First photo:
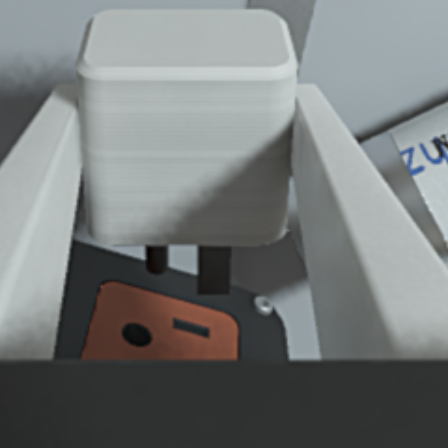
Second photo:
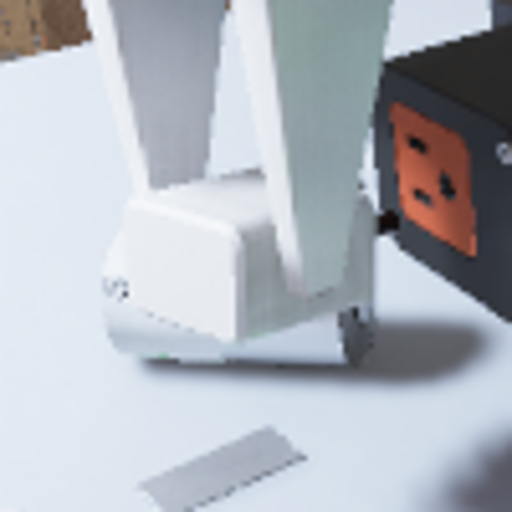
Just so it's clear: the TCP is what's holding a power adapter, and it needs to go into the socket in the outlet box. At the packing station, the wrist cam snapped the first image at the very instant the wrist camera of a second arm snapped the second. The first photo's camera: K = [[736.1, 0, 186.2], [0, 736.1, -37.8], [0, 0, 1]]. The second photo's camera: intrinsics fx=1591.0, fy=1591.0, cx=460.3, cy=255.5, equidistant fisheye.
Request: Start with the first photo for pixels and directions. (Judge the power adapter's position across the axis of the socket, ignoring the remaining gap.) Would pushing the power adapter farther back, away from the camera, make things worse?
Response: Yes
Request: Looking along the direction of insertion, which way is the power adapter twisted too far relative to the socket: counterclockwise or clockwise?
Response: counterclockwise
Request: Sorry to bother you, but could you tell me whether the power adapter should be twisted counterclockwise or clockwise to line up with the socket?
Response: Clockwise
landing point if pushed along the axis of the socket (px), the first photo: [166, 329]
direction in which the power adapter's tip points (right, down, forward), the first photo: [0.00, 0.92, 0.38]
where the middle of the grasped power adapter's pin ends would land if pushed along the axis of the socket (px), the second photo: [433, 194]
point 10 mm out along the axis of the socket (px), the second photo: [392, 192]
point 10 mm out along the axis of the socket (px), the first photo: [178, 300]
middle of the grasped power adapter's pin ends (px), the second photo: [373, 215]
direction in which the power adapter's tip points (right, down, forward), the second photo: [0.67, -0.22, 0.71]
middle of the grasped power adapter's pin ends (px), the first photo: [186, 267]
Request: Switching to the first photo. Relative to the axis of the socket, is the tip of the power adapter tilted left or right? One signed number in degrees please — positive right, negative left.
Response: 13
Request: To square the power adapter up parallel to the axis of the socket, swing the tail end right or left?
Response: right
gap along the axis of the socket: 15.0 mm
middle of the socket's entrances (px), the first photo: [165, 342]
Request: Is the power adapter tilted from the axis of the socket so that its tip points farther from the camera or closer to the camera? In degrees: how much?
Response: 13° farther
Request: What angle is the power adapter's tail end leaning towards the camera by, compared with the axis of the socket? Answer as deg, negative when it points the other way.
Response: 13
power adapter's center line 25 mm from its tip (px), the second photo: [285, 240]
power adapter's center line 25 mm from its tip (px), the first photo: [186, 165]
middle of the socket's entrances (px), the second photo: [432, 178]
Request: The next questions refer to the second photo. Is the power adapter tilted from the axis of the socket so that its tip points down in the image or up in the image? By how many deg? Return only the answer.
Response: 2° down
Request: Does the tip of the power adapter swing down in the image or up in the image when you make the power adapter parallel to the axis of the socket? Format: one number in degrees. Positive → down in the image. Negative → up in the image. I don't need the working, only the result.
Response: -2
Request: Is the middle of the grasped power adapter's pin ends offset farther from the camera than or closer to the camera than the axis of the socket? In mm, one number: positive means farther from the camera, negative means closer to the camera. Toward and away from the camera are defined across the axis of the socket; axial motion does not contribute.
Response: 1.7
